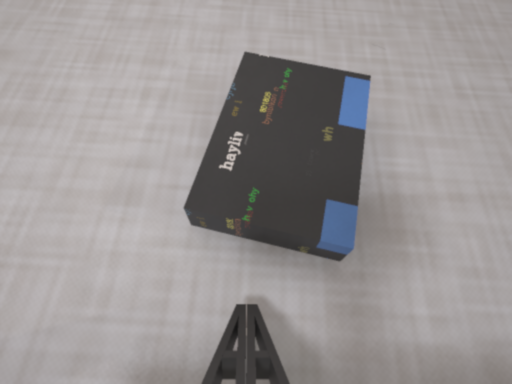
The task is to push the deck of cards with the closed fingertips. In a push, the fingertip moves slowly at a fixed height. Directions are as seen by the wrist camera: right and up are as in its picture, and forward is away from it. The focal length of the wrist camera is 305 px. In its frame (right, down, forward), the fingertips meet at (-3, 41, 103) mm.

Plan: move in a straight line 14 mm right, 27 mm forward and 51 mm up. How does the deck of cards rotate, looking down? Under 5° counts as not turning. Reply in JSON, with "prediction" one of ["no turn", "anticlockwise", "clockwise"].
{"prediction": "no turn"}

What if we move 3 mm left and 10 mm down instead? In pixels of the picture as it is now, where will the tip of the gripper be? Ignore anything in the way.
(238, 342)
